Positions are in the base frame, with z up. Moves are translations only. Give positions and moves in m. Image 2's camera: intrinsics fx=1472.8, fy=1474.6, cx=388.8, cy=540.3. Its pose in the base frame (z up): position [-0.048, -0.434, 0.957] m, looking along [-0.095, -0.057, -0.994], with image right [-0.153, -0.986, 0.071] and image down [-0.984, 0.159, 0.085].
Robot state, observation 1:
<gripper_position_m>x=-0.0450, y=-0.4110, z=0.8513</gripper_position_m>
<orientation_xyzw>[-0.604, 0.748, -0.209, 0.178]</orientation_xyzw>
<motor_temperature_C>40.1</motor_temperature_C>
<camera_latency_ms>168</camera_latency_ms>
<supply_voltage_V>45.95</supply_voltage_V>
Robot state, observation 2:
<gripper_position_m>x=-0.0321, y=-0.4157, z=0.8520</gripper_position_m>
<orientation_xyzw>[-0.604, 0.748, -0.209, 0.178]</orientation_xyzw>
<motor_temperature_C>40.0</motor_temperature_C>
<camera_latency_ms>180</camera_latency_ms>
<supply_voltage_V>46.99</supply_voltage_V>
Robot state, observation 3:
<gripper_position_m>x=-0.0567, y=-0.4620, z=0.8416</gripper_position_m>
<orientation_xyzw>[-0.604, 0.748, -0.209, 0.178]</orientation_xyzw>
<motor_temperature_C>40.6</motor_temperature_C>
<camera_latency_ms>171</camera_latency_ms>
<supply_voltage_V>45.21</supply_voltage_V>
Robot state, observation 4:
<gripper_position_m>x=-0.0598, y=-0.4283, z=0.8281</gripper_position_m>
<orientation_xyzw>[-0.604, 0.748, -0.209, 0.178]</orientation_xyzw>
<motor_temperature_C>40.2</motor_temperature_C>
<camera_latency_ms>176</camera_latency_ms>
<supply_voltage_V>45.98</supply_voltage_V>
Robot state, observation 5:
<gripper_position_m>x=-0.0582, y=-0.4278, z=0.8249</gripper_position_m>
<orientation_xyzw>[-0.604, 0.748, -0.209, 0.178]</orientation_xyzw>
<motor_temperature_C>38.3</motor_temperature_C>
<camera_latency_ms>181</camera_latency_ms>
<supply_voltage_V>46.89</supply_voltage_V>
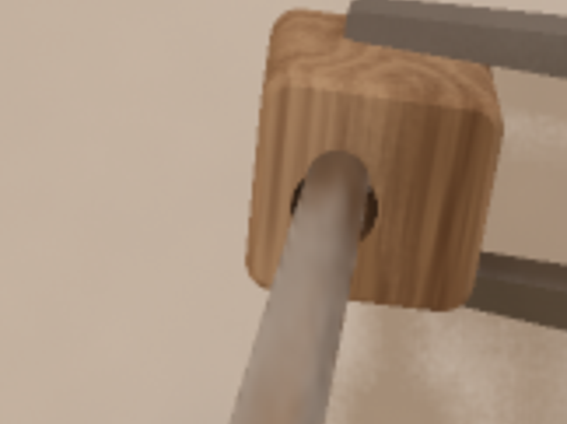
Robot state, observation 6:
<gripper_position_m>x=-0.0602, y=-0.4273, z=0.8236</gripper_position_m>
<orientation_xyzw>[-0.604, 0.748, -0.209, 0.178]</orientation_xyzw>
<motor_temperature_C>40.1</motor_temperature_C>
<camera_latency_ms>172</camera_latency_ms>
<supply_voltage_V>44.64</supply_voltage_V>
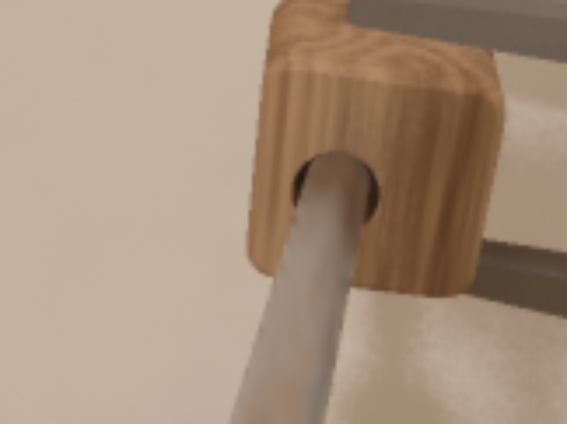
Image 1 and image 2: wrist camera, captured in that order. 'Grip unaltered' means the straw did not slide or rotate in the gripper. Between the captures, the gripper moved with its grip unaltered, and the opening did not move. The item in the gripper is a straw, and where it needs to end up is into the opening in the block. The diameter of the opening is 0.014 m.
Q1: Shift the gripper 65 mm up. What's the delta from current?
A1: x=0.0000, y=0.0000, z=0.0650

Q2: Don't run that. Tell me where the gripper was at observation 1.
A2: x=-0.0450, y=-0.4110, z=0.8513
